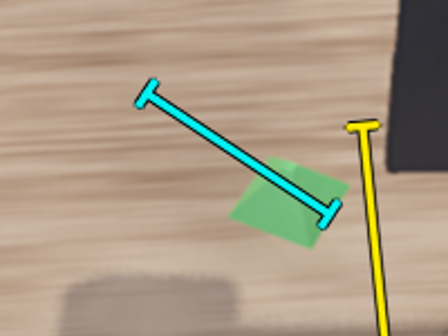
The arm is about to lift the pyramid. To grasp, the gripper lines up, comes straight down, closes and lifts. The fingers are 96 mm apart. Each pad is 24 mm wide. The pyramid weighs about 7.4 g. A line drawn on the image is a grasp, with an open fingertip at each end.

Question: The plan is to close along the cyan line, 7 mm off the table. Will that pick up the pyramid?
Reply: No
